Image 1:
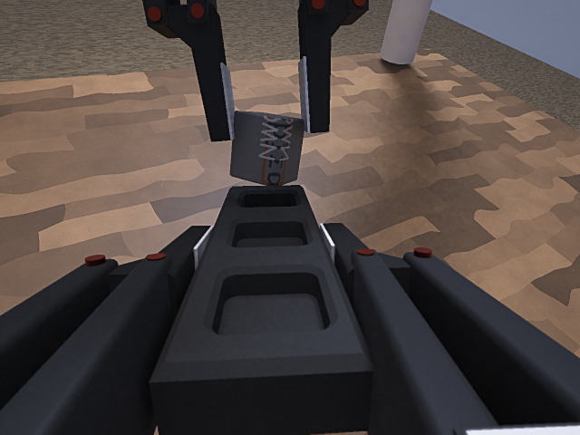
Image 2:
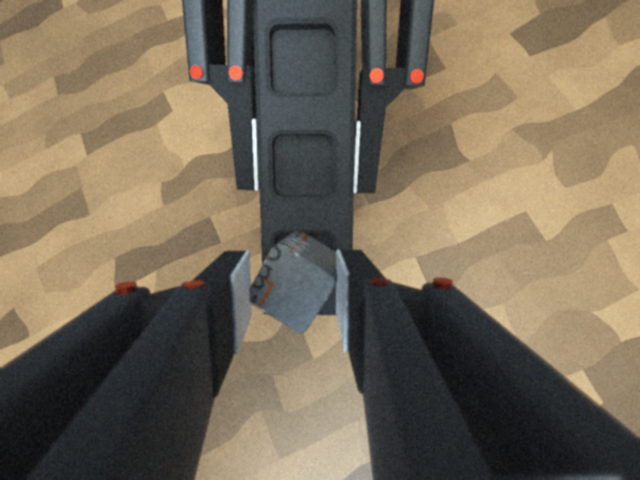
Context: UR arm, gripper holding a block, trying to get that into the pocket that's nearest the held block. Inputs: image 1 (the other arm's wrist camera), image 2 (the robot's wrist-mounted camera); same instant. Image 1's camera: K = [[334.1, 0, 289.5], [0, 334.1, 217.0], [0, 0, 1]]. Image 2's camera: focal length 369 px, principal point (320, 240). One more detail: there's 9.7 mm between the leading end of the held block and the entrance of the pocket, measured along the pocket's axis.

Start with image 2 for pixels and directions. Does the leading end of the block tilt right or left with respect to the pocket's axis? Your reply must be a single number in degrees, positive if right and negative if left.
7.7
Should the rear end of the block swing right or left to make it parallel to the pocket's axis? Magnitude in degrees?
right, 7.7°
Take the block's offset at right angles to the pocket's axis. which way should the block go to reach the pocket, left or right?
left
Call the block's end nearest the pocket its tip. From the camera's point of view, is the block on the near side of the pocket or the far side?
The near side.
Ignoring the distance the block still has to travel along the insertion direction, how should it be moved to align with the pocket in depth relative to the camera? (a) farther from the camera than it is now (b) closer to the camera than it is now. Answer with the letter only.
a
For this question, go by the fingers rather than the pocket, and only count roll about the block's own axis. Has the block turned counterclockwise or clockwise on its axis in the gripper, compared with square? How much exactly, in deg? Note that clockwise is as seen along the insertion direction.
clockwise, 30.2°
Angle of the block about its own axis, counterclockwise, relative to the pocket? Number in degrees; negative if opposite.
-30.2
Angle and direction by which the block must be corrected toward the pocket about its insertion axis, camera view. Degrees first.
30.2° counterclockwise
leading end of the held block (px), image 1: (264, 177)
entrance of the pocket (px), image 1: (269, 197)
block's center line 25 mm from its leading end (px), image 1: (270, 122)
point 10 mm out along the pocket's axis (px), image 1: (268, 176)
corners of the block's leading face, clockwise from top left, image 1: (228, 175), (256, 169), (298, 179), (274, 187)
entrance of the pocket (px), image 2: (303, 262)
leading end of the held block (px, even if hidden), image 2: (306, 267)
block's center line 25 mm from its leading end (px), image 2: (291, 287)
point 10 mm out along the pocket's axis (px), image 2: (301, 268)
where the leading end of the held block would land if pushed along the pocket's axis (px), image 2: (308, 261)
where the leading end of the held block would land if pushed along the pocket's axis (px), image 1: (264, 197)
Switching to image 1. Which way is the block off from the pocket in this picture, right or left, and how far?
Left, 2 mm
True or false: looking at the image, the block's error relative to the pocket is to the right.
False
